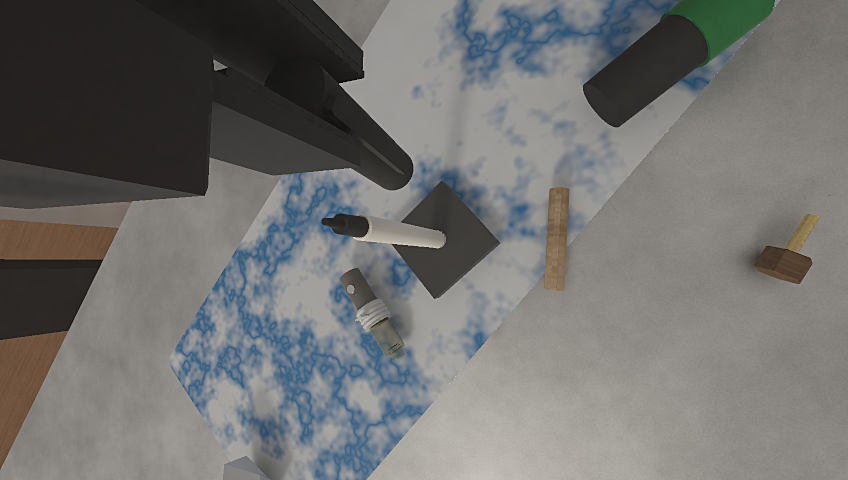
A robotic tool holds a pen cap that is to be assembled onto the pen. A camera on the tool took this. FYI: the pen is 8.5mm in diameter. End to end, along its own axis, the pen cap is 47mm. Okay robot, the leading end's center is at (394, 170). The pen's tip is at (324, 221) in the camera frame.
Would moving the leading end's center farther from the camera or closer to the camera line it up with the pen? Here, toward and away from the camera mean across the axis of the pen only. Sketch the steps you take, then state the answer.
Leading end at (394, 170), pen at (324, 221)
Gap along the axis ≈ 7.5 mm
Pushed straight on, it lands at (405, 176)
Its miss has a component of 65.6 px closer to the camera
Scale that way ≈ 2.63 px/mm
Offset = 65.6 / 2.63 = 24.9 mm
=> Farther

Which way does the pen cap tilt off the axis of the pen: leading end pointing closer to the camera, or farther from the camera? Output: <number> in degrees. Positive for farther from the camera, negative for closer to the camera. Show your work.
Leading end at (394, 170)
30 mm back along its center line: (342, 129)
If it were straight, that would be at (328, 137)
The difference has a component of 10.8 px closer to the camera
At about 3.84 px/mm, that's 10.8 / 3.84 = 2.8 mm
Its rear end leans asin(2.8 / 30) = 5° that way, so its leading end points farther from the camera
=> +5

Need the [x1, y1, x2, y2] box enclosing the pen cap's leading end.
[375, 150, 413, 190]

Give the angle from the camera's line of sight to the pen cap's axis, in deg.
27°

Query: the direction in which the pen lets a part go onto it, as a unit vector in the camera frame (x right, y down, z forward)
[0.39, 0.05, 0.92]

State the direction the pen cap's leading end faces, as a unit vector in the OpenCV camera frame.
[0.29, 0.10, 0.95]
